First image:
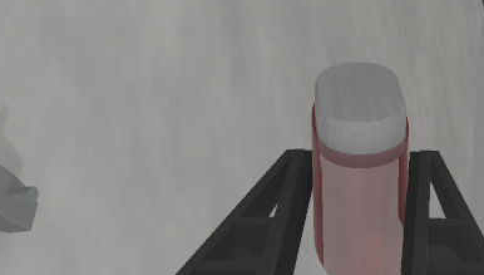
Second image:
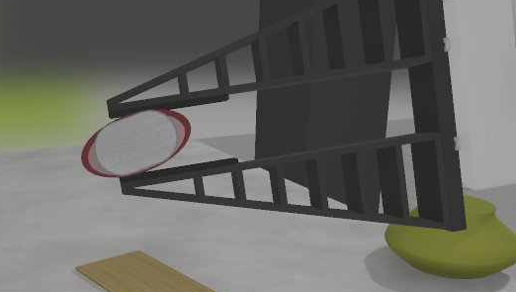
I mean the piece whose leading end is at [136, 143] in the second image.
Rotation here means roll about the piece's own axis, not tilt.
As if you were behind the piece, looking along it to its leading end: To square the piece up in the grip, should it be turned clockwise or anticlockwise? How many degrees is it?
11° anticlockwise
